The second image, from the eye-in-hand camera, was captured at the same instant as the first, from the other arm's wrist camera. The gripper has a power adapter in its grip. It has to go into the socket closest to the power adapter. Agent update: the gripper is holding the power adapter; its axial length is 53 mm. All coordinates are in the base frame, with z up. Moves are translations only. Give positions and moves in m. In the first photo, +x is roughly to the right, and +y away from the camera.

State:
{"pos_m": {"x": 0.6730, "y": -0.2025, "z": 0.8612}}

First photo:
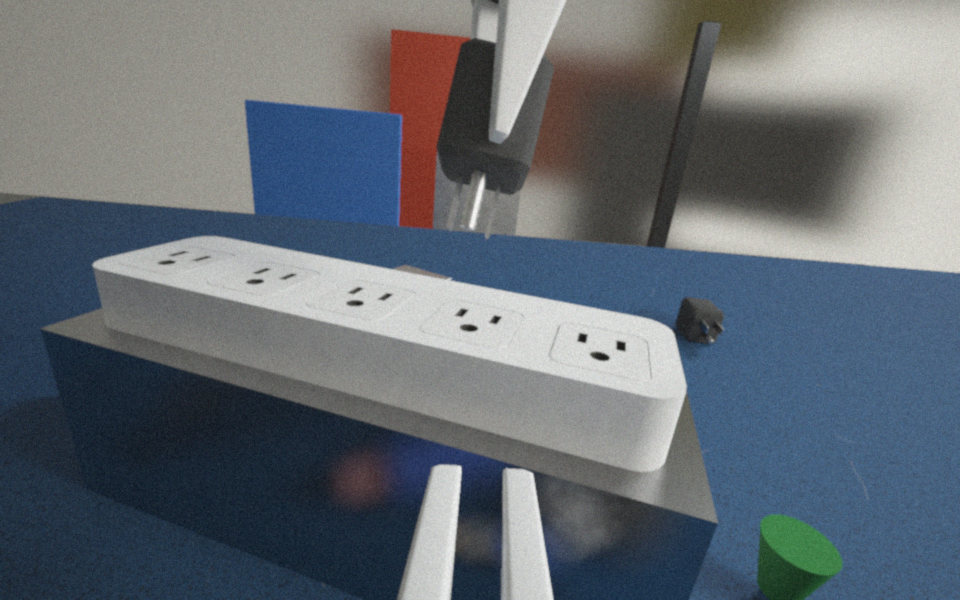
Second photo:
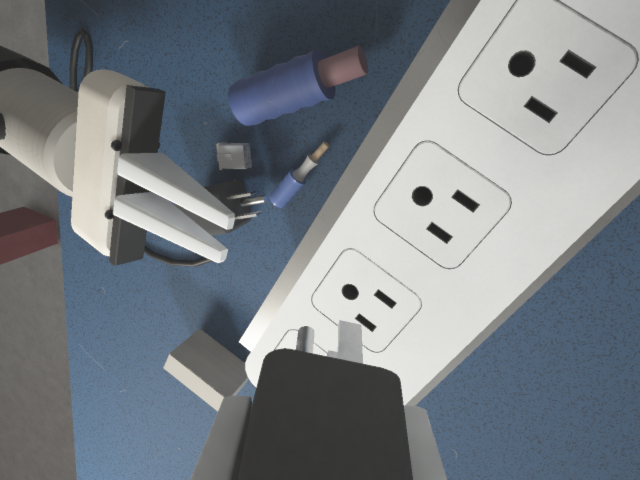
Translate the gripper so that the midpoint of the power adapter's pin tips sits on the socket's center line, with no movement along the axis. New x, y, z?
{"x": 0.6781, "y": -0.2002, "z": 0.8612}
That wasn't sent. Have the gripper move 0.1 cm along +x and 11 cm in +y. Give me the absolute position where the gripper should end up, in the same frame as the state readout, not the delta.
{"x": 0.6740, "y": -0.0925, "z": 0.8612}
